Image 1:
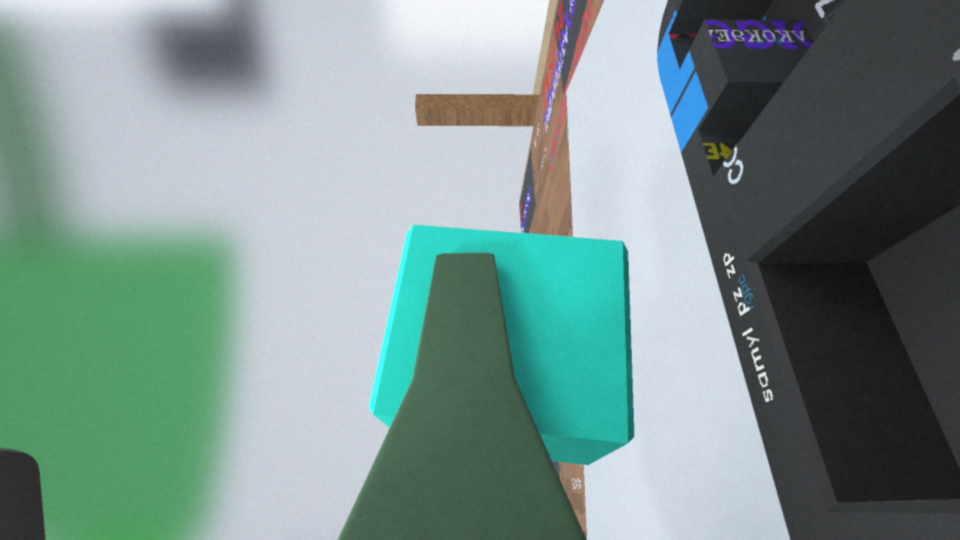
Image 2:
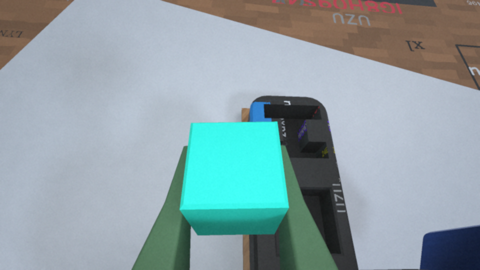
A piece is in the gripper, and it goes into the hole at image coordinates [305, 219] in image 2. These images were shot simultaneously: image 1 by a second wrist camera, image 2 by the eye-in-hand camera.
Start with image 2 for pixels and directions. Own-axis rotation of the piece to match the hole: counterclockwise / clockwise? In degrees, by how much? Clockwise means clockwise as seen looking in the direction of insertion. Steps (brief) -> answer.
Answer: Across its leading end, its midline runs from [203, 199] to [268, 197]
Matched to the hole, that would run from [203, 198] to [268, 198]
So it's rolled about 0°
Answer: 0°
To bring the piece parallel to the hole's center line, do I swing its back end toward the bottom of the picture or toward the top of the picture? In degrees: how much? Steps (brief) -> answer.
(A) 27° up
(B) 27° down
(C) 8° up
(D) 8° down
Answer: Leading end at [235, 198]
30 mm back along its center line: [234, 169]
If it were straight, that would be at [240, 180]
The difference has a component of 11.5 px toward the top of the picture
At about 2.74 px/mm, that's 11.5 / 2.74 = 4.2 mm
Its back end leans asin(4.2 / 30) = 8° that way, so its leading end points toward the bottom of the picture
Answer: D
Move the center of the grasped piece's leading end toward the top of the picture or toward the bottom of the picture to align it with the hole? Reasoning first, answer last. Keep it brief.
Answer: Leading end at [235, 198], hole at [305, 219]
Gap along the axis ≈ 16.9 mm
Pushed straight in, it lands at [234, 204]
Its miss has a component of 13.9 px toward the top of the picture
Scale that way ≈ 1.98 px/mm
Offset = 13.9 / 1.98 = 7.0 mm
Answer: Down
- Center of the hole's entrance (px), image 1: [880, 328]
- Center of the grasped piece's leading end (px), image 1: [610, 362]
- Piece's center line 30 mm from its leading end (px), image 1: [448, 346]
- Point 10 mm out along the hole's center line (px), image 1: [787, 329]
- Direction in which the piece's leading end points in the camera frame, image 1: [0.99, 0.09, -0.08]
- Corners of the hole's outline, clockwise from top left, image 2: [273, 188], [330, 189], [342, 253], [277, 254]
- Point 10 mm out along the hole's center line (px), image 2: [312, 217]
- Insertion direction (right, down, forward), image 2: [-0.07, 0.44, 0.89]
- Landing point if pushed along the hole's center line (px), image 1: [701, 361]
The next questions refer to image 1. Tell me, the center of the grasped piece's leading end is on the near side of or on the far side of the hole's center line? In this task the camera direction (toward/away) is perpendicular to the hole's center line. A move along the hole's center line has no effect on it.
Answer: Far side
